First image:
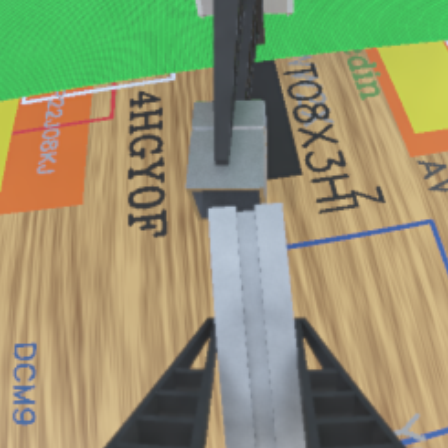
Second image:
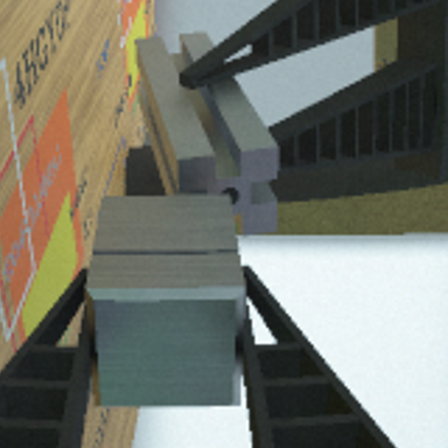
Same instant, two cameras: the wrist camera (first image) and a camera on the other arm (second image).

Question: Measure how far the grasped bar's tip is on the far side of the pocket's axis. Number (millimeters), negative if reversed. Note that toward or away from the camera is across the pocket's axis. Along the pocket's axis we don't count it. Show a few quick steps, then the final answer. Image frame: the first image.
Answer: The first image: tip at [245, 215], pocket at [228, 205]
The second image: tip at [229, 197], pocket at [166, 250]
Let g be the gap along the axis, d the offset away from the first image's camera, and s the offset to the right in the first image
s ≈ 5.4 mm
In the first image it looks 2.8 mm out along the axis: 0.9 g + 0.43 d - 0.01 s = 2.8
In the second image it looks 12.4 mm across the axis (right is positive): -0.99 d - 0.12 s = 12.4
Solving: g = 9.5 mm, d = -13.2 mm
Final answer: -13.2

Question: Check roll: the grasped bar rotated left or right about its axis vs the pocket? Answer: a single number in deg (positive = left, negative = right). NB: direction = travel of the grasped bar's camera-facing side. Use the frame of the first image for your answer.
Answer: -3

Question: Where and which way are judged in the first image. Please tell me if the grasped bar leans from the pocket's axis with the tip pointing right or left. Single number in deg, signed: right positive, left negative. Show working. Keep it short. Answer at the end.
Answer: Tip at [245, 215]
50 mm back along its center line: [260, 391]
If it were straight, that would be at [242, 391]
The difference has a component of 19.2 px right
At about 3.83 px/mm, that's 19.2 / 3.83 = 5.0 mm
Its tail end leans asin(5.0 / 50) = 6° that way, so its tip points left
Final answer: -6

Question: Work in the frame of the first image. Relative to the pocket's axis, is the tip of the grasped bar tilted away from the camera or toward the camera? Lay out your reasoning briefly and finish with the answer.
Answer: If it were straight, the grasped bar would be seen about 66° from end-on
It's seen about 74° from end-on
Its tail end leans 74 - 66 = 8° away from the camera, so its tip points toward the camera
Final answer: toward
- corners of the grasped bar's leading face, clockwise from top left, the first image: [208, 208], [282, 202], [279, 222], [214, 227]
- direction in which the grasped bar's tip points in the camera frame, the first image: [-0.09, -0.91, 0.41]
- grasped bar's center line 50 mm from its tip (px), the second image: [185, 99]
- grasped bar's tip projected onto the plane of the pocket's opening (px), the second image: [232, 218]
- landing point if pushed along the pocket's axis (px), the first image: [246, 186]
